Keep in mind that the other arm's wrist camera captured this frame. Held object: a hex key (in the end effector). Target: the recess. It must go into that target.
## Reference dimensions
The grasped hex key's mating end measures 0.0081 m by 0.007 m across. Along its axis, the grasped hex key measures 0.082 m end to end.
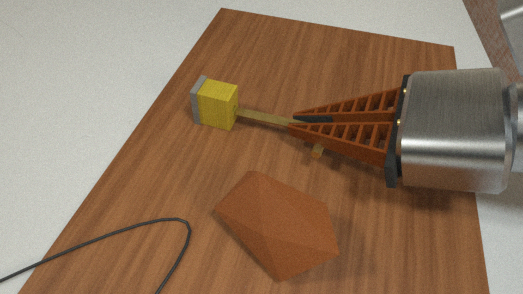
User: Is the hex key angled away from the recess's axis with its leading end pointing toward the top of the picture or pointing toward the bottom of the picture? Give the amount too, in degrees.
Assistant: Down, 1.3°

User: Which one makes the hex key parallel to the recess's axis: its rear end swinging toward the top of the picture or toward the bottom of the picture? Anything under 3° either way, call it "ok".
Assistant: ok

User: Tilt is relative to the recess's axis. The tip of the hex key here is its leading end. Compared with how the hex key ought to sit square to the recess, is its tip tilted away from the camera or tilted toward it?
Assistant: Away from the camera

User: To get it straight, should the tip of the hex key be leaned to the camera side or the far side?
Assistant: Lean it 7.1° to the camera side.

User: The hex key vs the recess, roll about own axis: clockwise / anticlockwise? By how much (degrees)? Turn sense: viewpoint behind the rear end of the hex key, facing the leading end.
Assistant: Can't tell exactly from this view: somewhere between 38.0° clockwise and 13.0° anticlockwise. A closer look or another angle would help.

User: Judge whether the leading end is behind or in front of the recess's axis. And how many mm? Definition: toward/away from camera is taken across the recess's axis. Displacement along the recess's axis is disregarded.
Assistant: Can't tell exactly from this view: probably between 3 mm in front and 11 mm behind. I'd look again from closer, or from another side.
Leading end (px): (236, 111)
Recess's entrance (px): (233, 110)
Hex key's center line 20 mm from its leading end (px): (258, 116)
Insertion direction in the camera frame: [-0.95, -0.25, 0.19]
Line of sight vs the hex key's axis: 67.4°
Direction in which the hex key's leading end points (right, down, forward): [-0.92, -0.23, 0.31]
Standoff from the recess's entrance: 3 mm
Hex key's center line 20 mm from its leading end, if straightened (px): (258, 116)
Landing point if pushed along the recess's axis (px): (234, 110)
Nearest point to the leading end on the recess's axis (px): (236, 111)
